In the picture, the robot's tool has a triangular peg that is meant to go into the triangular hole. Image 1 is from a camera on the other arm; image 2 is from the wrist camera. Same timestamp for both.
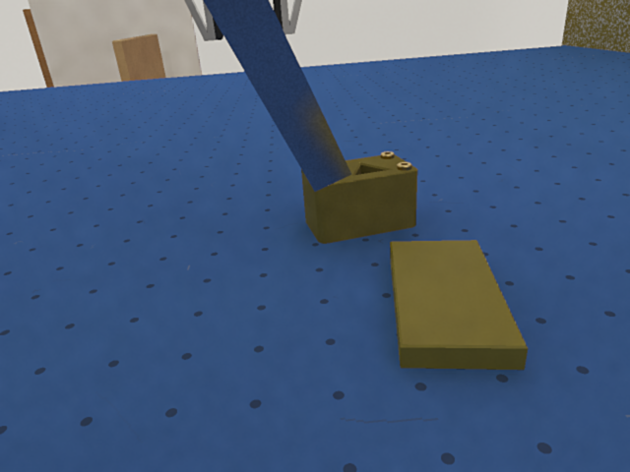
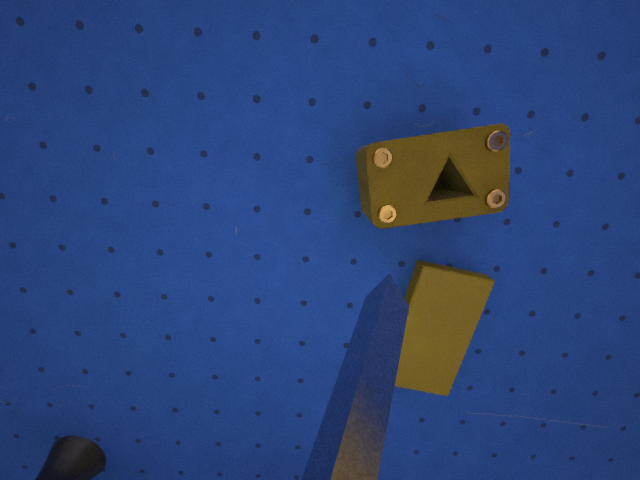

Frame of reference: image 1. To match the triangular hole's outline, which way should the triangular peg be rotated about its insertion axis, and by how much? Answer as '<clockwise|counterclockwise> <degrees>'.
counterclockwise 8.2

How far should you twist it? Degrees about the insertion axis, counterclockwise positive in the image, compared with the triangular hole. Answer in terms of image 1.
+8.2

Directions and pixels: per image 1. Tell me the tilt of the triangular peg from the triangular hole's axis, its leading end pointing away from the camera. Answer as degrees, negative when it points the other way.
24.8

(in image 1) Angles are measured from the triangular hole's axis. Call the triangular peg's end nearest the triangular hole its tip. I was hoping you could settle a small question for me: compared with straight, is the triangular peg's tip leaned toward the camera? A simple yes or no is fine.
No

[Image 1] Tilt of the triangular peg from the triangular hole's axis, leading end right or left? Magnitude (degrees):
right, 17.4°

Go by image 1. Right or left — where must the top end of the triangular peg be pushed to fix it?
It must be pushed to the right.

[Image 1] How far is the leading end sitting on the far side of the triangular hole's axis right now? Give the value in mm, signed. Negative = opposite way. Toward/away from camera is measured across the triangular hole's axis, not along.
-39.4

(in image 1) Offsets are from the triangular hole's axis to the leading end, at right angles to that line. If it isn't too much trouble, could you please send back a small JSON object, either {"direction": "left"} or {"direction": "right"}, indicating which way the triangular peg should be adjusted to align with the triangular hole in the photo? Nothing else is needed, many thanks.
{"direction": "right"}

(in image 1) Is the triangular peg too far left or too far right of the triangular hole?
left
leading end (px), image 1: (330, 175)
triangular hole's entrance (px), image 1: (368, 168)
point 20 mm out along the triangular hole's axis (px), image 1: (367, 126)
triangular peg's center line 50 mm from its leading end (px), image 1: (271, 64)
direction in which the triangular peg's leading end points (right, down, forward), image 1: [0.38, 0.59, 0.71]
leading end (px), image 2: (387, 292)
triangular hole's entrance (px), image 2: (450, 185)
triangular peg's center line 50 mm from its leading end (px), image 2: (344, 450)
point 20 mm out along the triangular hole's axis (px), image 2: (481, 190)
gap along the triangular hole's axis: 10.9 mm
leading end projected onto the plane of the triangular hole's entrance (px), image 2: (381, 279)
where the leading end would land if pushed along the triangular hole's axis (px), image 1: (332, 202)
